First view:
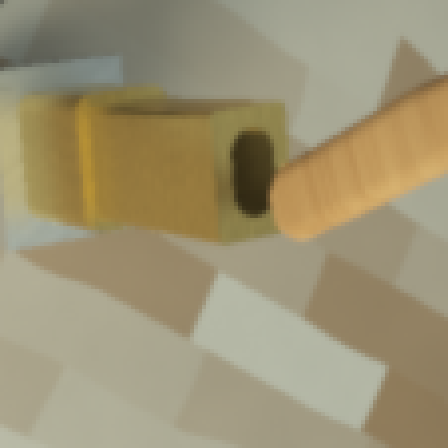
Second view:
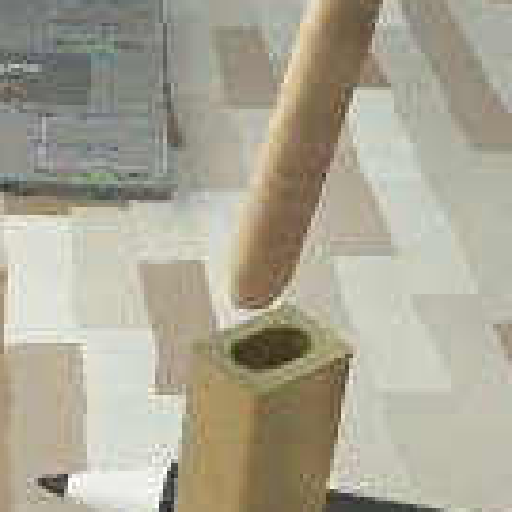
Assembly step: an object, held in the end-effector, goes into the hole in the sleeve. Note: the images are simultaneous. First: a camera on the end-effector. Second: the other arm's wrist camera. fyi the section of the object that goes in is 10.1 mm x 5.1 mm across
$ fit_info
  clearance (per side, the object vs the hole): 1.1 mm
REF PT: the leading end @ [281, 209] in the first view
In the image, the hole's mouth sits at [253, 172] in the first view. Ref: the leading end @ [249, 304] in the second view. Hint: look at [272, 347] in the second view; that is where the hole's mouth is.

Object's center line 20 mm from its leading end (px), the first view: [357, 169]
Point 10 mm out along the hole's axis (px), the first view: [295, 177]
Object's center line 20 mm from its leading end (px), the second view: [298, 152]
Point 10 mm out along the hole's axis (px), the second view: [281, 283]
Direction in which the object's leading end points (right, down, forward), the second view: [-0.27, 0.87, 0.41]
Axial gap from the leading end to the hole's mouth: 8 mm
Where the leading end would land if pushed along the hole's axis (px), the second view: [242, 354]
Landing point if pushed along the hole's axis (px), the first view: [249, 204]
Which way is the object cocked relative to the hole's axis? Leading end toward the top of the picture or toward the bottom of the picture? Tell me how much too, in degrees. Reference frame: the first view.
Down, 17 deg
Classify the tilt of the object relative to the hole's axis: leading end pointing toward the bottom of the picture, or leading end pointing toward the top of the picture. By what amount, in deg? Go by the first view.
Down, 17 deg
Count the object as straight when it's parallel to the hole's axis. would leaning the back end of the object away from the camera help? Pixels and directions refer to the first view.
yes
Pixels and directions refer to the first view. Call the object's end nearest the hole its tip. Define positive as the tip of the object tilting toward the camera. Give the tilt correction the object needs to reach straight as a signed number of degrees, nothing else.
9
